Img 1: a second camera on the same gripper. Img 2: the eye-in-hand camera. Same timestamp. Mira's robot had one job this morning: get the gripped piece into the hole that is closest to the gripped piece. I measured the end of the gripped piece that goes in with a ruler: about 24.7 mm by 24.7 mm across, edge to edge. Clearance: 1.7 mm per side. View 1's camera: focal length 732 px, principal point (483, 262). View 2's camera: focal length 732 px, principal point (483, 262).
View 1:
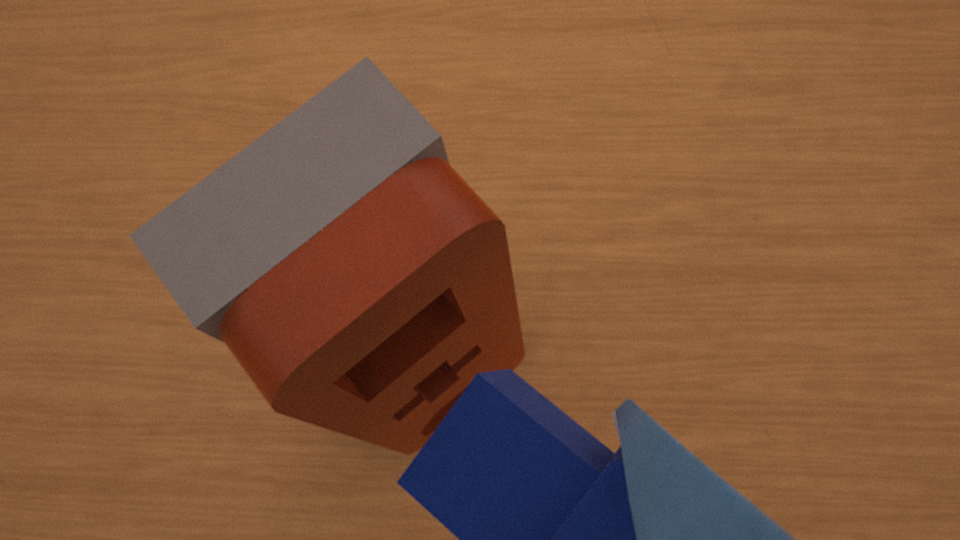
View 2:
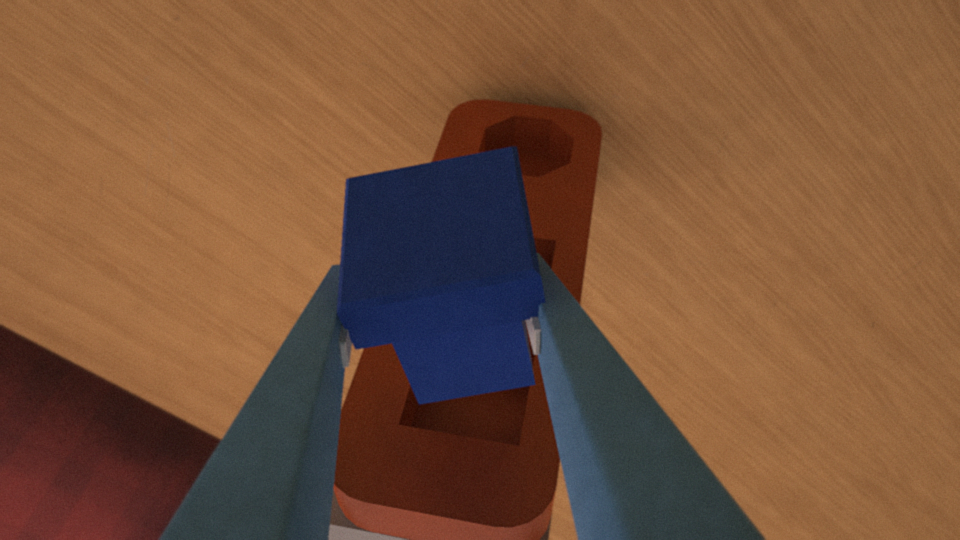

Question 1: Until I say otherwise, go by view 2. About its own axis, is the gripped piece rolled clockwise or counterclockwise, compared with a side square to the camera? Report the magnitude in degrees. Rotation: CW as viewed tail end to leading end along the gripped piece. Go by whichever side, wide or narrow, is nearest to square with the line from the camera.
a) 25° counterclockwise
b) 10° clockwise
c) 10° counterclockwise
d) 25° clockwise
b
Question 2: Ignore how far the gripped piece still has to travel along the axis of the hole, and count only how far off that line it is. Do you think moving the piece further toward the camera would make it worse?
Yes
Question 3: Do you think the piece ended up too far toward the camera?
Yes
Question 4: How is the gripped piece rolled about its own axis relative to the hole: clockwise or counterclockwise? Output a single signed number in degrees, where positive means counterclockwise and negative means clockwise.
16
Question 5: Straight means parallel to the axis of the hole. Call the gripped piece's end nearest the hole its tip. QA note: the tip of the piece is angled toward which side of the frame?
Right
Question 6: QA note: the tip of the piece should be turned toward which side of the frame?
Left
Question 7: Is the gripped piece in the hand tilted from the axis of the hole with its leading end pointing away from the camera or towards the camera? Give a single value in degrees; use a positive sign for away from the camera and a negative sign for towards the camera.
-1
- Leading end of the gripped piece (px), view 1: (457, 421)
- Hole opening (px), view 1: (405, 349)
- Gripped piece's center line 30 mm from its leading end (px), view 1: (581, 526)
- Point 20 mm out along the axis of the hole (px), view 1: (467, 425)
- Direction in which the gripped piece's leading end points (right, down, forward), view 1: [-0.76, -0.58, 0.28]
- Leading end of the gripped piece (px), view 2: (472, 347)
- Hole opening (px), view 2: (470, 383)
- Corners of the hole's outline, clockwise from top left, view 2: (427, 328), (536, 345), (519, 446), (398, 424)
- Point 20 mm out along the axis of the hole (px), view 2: (470, 334)
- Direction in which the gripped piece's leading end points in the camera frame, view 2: [0.17, 0.67, 0.73]
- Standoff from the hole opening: 18 mm
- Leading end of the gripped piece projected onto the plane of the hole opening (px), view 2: (472, 392)
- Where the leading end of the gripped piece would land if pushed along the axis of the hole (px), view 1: (400, 350)
